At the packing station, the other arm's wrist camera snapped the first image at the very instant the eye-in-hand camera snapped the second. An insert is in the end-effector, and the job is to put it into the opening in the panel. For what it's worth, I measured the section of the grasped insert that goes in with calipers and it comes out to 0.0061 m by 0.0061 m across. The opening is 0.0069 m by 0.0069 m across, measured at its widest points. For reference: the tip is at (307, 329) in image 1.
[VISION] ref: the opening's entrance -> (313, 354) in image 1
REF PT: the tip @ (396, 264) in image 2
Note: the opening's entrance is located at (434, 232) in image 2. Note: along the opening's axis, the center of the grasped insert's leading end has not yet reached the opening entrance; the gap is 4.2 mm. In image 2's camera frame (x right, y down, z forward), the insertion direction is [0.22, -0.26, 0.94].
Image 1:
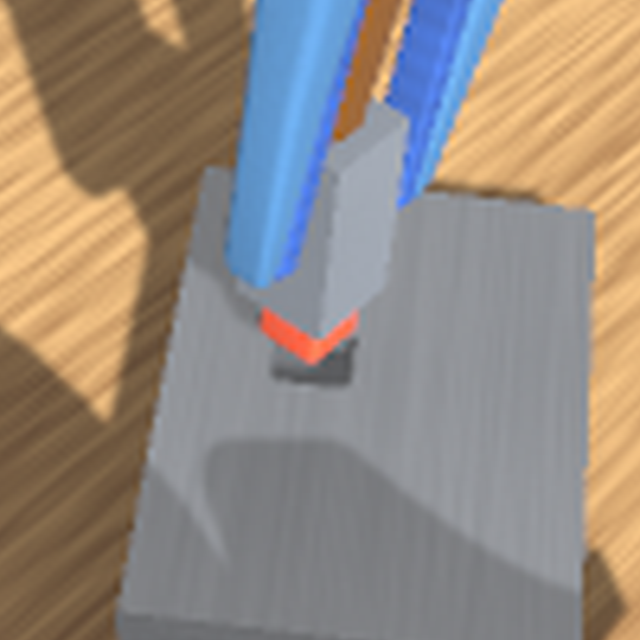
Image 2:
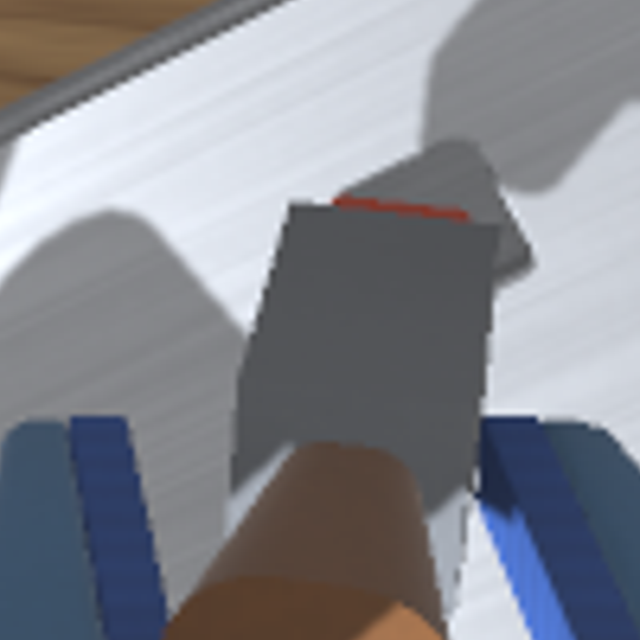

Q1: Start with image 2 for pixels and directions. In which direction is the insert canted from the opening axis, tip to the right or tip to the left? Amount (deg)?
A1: right, 1 degree

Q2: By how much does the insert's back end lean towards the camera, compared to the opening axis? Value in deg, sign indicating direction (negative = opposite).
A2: -2

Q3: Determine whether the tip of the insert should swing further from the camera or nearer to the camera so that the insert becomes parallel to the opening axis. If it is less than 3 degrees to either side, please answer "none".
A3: none

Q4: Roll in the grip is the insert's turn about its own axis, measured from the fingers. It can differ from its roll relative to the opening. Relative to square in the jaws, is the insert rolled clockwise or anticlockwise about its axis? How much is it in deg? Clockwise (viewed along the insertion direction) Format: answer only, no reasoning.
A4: clockwise, 2 degrees

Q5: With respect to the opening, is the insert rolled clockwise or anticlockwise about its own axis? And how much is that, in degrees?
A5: clockwise, 33 degrees

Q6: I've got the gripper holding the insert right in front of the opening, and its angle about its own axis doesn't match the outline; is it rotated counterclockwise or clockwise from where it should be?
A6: It's rotated 33° clockwise from where it should be.

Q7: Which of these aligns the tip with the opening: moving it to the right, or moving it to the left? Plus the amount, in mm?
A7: right, 1 mm
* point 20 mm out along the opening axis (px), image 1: (329, 178)
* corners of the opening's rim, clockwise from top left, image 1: (278, 323), (355, 332), (348, 386), (269, 377)
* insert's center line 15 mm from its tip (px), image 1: (321, 201)
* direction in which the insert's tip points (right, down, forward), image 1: [-0.06, 0.64, 0.77]
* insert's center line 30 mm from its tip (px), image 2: (330, 573)
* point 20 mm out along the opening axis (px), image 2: (411, 402)
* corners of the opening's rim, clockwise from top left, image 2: (330, 200), (466, 135), (539, 264), (404, 327)
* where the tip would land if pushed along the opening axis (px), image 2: (401, 232)
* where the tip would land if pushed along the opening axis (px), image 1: (303, 364)
